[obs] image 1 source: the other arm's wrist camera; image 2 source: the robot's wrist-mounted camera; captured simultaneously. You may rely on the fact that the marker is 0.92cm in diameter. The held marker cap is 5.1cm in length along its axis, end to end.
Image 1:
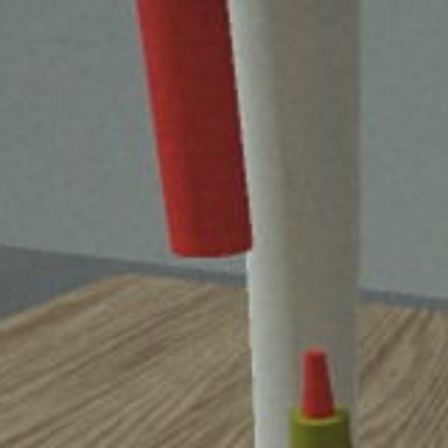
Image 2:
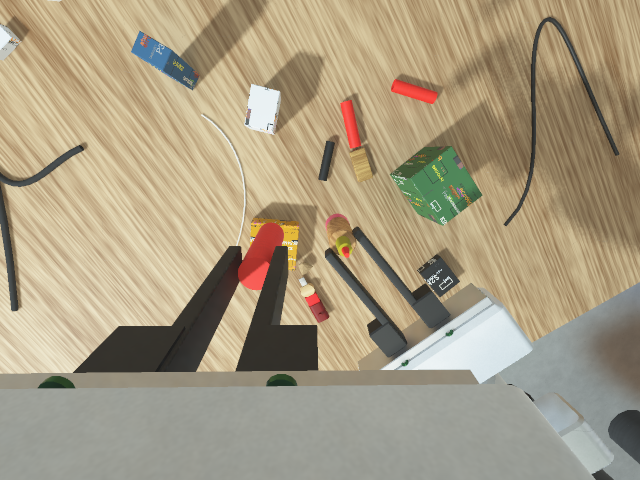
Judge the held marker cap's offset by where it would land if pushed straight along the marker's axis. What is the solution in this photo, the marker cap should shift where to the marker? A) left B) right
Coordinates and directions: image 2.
B
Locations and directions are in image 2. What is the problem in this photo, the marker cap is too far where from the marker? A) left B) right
A
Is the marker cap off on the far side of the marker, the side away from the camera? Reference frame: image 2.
No
